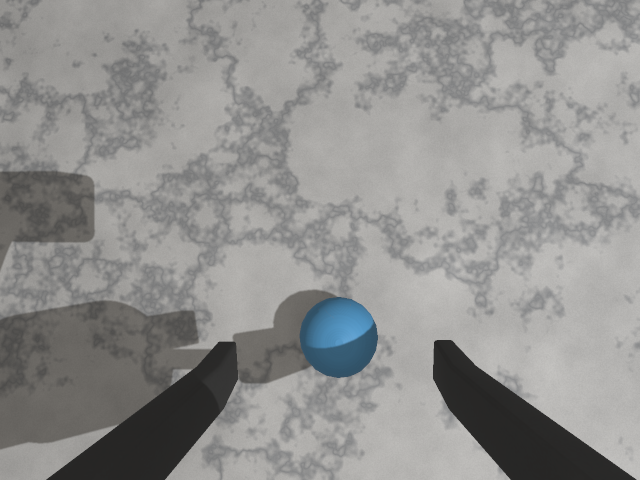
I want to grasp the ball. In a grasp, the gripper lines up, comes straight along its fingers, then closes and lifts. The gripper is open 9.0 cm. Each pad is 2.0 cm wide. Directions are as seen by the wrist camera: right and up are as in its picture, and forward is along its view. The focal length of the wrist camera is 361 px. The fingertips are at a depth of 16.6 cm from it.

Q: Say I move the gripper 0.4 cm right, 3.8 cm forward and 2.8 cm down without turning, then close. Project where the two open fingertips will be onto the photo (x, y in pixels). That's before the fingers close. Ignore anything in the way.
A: (259, 388) and (419, 387)

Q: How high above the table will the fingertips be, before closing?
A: 1.8 cm

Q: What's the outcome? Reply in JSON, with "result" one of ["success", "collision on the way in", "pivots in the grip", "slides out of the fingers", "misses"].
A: {"result": "slides out of the fingers"}
